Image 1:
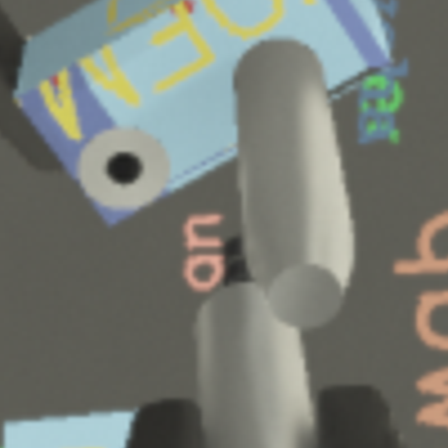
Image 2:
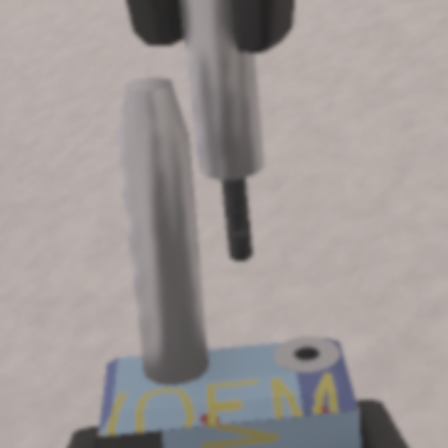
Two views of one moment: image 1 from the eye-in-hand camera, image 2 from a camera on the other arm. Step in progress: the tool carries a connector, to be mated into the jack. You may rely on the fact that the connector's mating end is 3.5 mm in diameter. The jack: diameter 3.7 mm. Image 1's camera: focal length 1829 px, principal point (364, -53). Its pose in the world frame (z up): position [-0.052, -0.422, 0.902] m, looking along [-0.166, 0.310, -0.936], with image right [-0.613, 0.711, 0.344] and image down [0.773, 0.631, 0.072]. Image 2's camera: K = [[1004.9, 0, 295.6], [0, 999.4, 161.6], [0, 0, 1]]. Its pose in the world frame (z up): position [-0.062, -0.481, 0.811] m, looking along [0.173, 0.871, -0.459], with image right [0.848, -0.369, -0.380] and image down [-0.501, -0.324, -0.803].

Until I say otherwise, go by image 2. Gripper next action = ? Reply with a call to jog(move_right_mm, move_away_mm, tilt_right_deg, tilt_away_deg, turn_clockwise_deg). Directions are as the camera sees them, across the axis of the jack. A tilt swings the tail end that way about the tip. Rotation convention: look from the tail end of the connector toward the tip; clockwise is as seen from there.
jog(8.3, -7.8, 2, 1, 0)
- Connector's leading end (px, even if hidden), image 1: (239, 249)
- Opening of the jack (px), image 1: (124, 168)
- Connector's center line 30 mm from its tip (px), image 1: (257, 432)
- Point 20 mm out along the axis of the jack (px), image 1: (118, 272)
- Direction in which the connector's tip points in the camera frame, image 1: [-0.11, -0.33, 0.94]
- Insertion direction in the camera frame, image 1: [-0.09, -0.35, 0.93]
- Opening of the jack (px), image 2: (306, 354)
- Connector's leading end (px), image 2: (241, 258)
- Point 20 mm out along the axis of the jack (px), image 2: (301, 222)
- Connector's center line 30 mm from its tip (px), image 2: (220, 53)
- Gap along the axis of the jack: 11 mm
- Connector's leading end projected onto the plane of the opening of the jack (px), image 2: (246, 328)
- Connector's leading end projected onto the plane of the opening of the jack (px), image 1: (235, 192)
